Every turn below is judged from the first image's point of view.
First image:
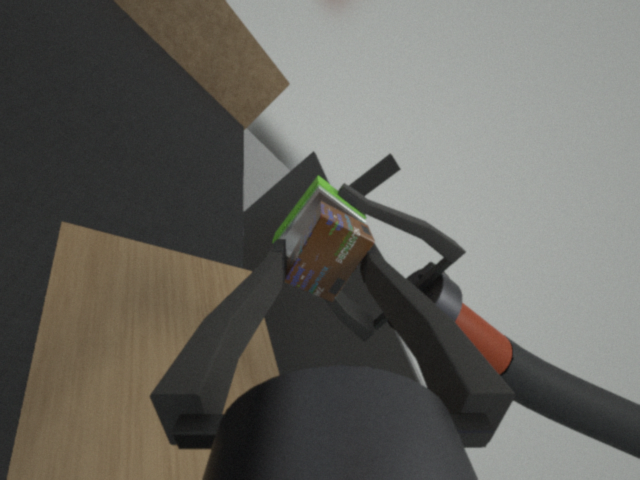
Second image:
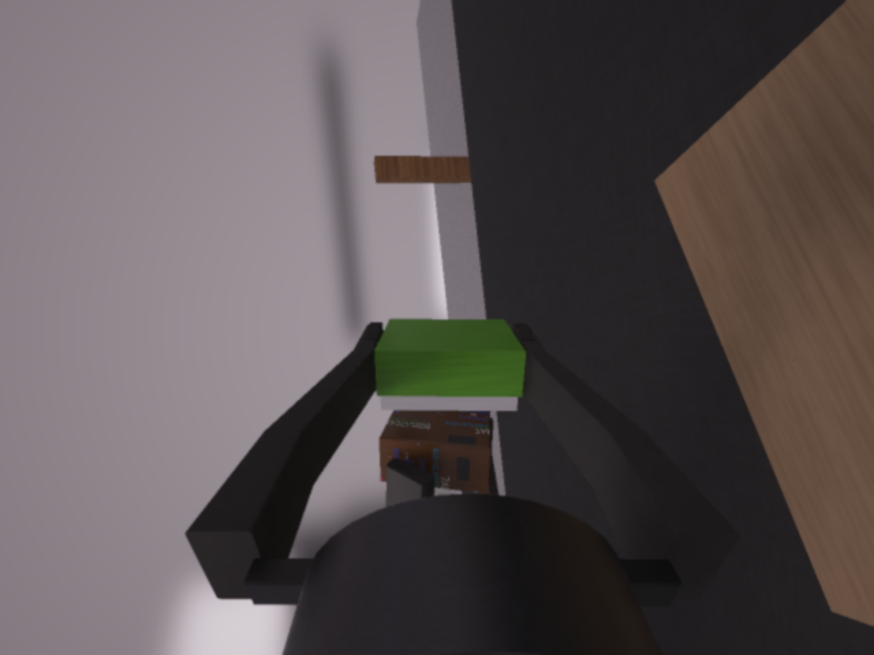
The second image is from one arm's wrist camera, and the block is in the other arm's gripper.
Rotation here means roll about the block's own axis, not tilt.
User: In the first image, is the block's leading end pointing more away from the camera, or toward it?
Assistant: away
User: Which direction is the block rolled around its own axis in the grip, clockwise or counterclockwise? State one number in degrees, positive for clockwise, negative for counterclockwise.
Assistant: 27
